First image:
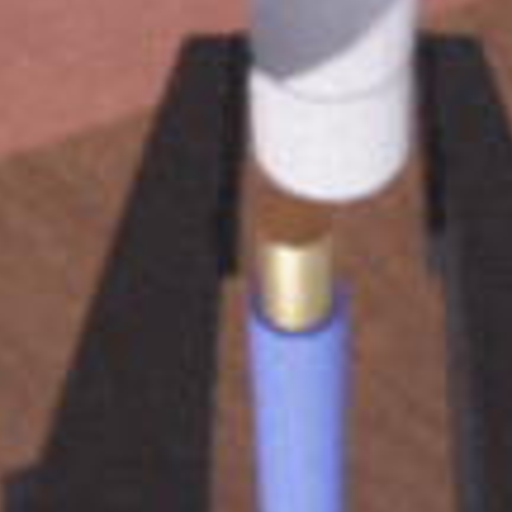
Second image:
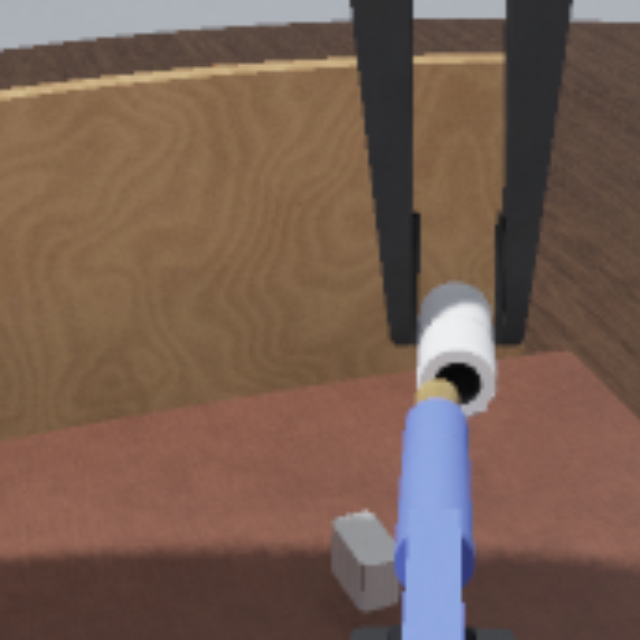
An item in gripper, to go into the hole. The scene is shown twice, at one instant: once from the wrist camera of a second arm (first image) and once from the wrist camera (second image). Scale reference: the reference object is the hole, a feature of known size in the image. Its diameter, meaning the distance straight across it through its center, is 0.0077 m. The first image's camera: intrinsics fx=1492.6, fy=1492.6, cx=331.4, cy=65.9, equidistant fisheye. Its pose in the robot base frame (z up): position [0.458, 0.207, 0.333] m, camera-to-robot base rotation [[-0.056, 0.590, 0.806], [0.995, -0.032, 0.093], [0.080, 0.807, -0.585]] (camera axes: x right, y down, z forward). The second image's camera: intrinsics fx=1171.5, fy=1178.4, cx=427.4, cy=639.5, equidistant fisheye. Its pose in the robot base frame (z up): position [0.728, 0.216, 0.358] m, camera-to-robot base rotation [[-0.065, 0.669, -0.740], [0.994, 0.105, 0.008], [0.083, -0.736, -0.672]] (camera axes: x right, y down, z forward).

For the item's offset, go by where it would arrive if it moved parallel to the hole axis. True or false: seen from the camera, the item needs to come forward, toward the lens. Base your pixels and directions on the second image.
False
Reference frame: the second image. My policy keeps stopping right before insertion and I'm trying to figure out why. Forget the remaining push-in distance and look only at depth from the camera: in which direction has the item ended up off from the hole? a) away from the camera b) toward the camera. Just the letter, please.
b
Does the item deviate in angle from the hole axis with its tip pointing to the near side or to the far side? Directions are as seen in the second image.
Far side
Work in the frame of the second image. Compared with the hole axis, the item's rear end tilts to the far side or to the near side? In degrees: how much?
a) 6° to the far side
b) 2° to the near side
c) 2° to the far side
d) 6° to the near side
d
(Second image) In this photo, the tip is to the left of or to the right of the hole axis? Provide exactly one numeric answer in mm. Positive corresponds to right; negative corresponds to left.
-3.2
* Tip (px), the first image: [294, 222]
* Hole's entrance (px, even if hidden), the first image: [331, 137]
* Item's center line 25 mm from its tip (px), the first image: [298, 378]
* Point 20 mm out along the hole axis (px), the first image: [331, 264]
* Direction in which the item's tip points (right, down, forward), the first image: [0.01, -0.72, -0.70]
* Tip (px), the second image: [436, 399]
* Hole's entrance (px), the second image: [457, 384]
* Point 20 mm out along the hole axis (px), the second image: [459, 443]
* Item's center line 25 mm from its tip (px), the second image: [435, 465]
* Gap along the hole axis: 9.7 mm
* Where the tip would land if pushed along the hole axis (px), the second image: [437, 371]
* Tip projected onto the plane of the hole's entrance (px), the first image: [292, 157]
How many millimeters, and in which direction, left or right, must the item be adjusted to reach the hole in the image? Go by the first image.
3.3 mm, right
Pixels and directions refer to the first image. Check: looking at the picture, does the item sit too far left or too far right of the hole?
Too far left
